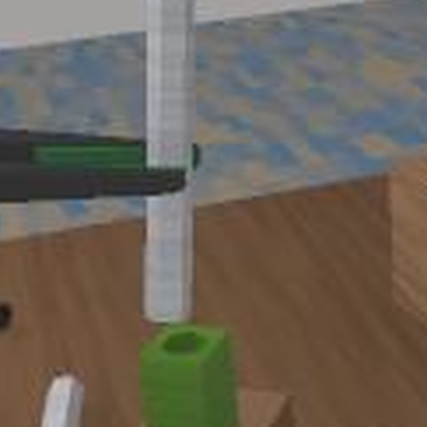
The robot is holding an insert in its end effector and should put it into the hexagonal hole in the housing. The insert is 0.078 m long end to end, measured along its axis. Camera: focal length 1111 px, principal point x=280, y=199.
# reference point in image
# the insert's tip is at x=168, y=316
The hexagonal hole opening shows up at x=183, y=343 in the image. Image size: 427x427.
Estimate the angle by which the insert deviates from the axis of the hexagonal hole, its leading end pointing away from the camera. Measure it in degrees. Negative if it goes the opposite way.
-9
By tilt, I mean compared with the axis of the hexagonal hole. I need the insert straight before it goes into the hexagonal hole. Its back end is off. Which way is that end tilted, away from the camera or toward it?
Away from the camera.
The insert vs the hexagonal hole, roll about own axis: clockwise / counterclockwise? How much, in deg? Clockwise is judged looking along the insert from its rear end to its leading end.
Hard to tell from this view: probably between 18 degrees clockwise and 18 degrees counterclockwise. I'd look again from closer, or from another side.
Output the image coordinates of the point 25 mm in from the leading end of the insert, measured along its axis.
x=169, y=197
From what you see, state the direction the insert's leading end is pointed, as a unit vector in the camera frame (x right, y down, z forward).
[-0.03, 0.98, 0.20]
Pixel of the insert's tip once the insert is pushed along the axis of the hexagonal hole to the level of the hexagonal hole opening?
x=172, y=344
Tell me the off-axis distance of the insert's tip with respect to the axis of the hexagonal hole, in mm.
2.5
